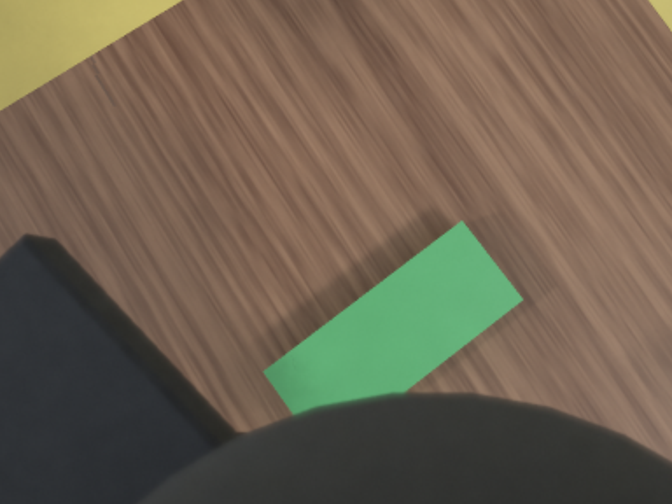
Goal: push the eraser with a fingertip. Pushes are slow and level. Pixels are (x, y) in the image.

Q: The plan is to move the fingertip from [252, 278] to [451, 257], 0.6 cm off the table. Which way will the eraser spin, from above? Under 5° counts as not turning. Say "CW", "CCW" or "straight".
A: CW
